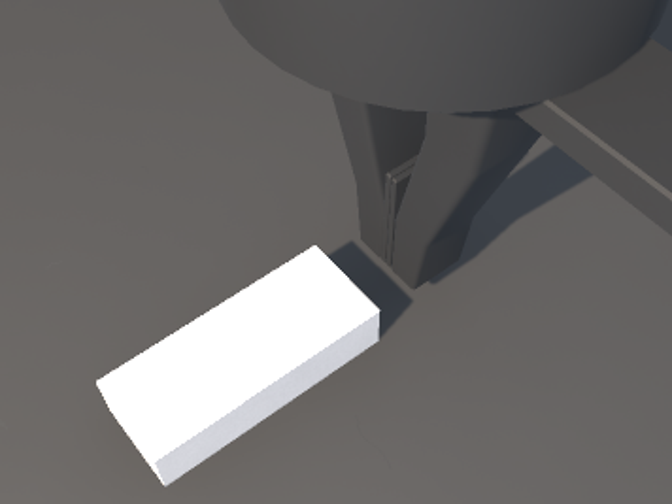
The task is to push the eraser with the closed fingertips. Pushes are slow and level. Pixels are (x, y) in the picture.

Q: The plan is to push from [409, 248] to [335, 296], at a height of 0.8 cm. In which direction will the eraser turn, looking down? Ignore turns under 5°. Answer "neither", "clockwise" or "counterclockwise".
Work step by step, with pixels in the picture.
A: In the picture, it goes mostly left.
The center of mass is at [243, 360]. Projected to the push's height, it's at [242, 356].
The push's line passes through the center of mass.
Pushing left, through the center of mass, slides it with almost no turn.
Answer: neither
